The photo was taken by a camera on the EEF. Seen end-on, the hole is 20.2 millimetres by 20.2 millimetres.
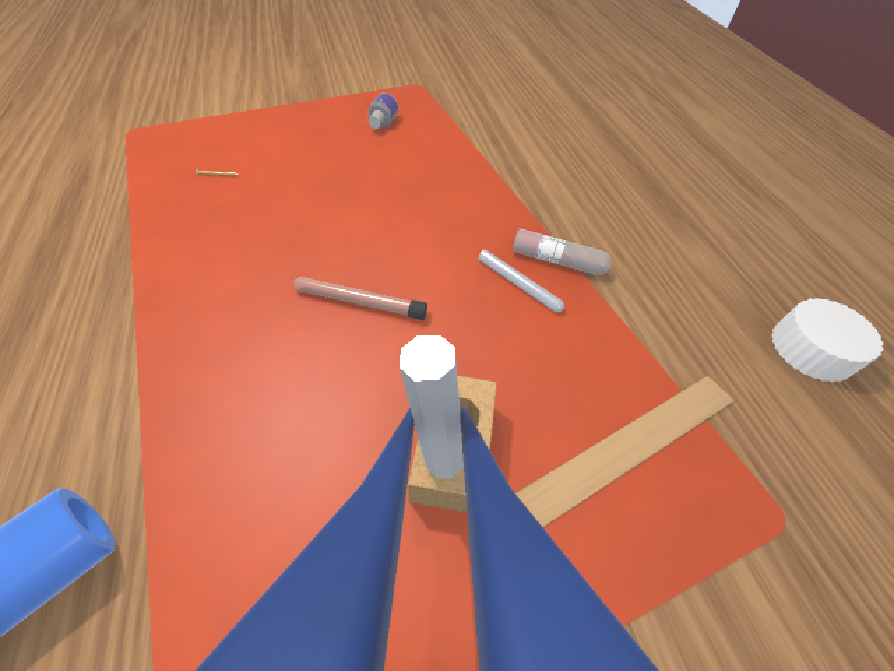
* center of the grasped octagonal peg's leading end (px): [445, 459]
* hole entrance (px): [459, 415]
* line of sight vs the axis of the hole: 27°
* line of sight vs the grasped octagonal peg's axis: 23°
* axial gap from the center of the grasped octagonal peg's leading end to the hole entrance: 3.5 mm
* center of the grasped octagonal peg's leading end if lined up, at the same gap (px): [460, 411]
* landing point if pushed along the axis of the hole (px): [444, 462]
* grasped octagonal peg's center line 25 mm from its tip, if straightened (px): [448, 437]

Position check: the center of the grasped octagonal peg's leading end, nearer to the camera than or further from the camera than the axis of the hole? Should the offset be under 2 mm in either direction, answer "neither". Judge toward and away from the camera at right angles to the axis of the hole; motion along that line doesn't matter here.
nearer

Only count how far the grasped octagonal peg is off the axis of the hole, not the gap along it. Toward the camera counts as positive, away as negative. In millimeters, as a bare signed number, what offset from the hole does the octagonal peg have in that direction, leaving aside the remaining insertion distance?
26.0

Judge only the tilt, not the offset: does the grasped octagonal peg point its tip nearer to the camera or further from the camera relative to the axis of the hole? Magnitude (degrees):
0°

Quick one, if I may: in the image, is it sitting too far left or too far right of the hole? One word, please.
left

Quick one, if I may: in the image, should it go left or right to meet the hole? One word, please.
right

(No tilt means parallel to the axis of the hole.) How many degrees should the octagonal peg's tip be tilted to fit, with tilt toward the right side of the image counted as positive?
-7°
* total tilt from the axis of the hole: 7°
